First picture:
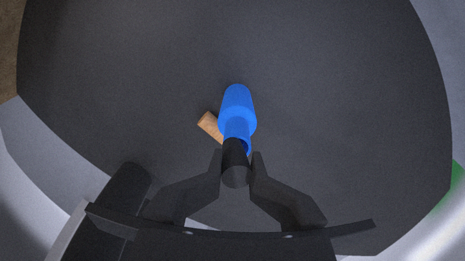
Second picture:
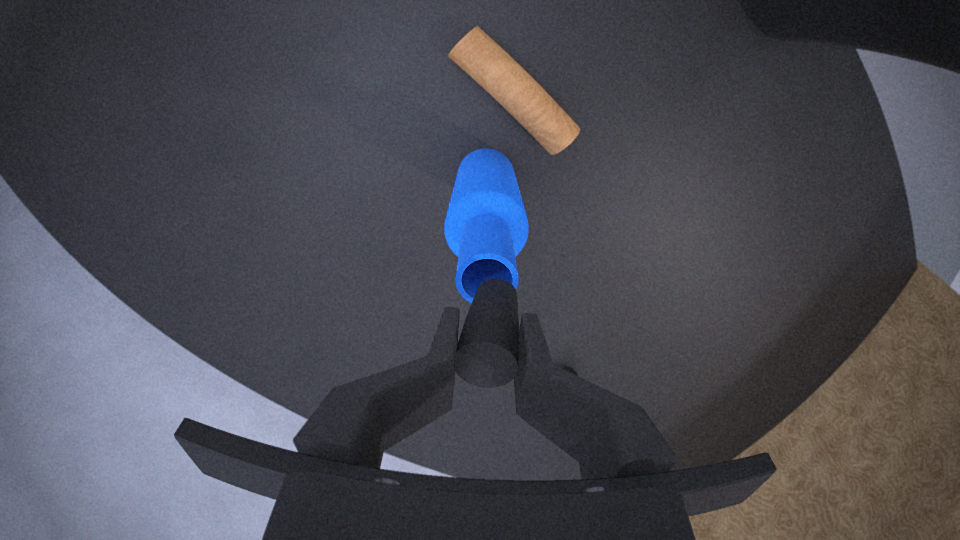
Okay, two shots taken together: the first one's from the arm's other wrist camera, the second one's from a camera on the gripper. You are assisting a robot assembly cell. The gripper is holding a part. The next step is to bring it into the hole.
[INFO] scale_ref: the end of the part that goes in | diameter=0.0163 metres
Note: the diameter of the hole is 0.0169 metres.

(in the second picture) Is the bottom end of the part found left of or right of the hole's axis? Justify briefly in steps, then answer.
Tip at (496, 295), hole at (486, 281)
Gap along the axis ≈ 2.7 mm
Pushed straight in, it lands at (496, 291)
Its miss has a component of 9.4 px right
Scale that way ≈ 2.98 px/mm
Offset = 9.4 / 2.98 = 3.2 mm
So: Right
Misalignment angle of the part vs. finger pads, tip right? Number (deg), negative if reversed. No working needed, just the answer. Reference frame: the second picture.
6
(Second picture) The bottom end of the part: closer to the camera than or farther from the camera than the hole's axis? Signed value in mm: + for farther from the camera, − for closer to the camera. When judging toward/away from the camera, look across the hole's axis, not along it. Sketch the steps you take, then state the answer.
The second picture: tip at (496, 295), hole at (486, 281)
The first picture: tip at (232, 145), hole at (236, 148)
Let g be the gap along the axis, d the offset away from the second picture's camera, and s the offset to the right in the second picture
s ≈ 3.1 mm
In the second picture it looks 4.9 mm out along the axis: 0.53 g + 0.85 d - 0.02 s = 4.9
In the first picture it looks -1.9 mm out along the axis: 0.55 g - 0.83 d + 0.03 s = -1.9
Solving: g = 2.7 mm, d = 4.2 mm
So: 4.2
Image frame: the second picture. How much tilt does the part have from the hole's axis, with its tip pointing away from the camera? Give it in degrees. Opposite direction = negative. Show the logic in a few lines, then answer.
If it were straight, the part would be seen about 35° from end-on
It's seen about 35° from end-on
Its rear end leans 35 - 35 = 0°
So: 0
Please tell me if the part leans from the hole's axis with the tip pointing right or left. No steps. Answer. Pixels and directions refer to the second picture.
Right
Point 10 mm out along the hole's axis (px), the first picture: (236, 156)
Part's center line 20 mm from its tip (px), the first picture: (234, 163)
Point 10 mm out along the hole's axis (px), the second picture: (487, 298)
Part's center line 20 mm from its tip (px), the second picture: (490, 334)
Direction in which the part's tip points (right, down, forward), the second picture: [0.13, -0.50, 0.85]
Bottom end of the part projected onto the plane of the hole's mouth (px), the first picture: (232, 143)
